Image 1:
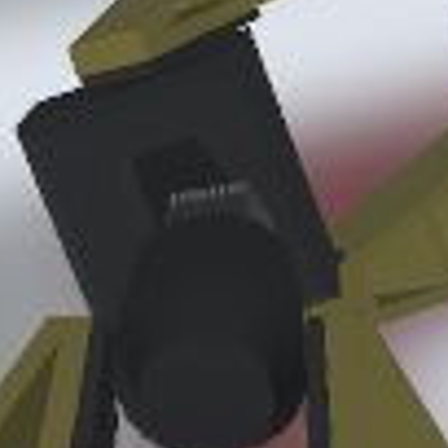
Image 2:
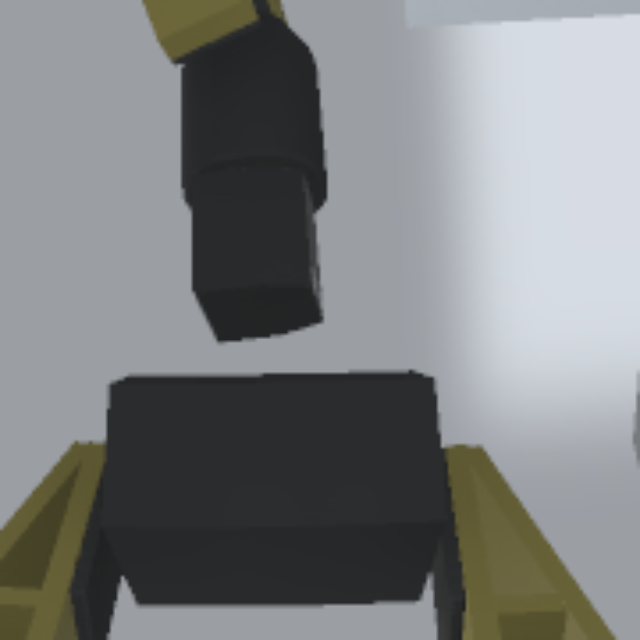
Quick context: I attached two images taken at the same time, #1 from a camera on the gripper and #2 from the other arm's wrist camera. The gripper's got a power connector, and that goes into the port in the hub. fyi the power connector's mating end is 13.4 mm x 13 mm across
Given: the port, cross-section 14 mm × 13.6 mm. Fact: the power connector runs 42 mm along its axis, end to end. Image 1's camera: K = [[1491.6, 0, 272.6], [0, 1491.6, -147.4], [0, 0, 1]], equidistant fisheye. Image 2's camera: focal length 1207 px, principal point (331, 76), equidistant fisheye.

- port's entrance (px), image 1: (177, 201)
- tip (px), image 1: (219, 241)
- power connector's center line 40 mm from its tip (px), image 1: (206, 386)
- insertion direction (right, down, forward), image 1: [0.01, -0.04, 1.00]
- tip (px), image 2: (261, 312)
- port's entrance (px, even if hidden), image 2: (293, 420)
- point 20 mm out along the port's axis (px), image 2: (289, 273)
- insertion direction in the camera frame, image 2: [0.04, 0.76, -0.64]
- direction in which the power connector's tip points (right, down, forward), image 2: [0.08, 0.76, -0.64]
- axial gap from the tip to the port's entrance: 11.8 mm
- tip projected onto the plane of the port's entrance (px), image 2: (262, 403)
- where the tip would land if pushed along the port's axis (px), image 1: (224, 213)
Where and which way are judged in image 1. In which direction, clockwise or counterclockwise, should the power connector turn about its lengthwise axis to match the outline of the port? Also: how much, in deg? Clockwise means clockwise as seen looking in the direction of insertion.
counterclockwise, 9.5°
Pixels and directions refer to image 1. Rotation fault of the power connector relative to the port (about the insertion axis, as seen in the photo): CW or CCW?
CW
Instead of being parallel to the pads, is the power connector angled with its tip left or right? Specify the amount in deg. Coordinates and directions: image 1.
0.0°
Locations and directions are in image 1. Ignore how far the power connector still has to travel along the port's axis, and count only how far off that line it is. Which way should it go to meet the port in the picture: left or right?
Left
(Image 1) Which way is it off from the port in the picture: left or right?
Right
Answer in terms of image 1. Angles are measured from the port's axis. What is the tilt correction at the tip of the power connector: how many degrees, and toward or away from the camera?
1.8° away from the camera
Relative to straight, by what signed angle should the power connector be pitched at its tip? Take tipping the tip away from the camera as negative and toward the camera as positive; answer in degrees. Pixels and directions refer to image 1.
-1.8°
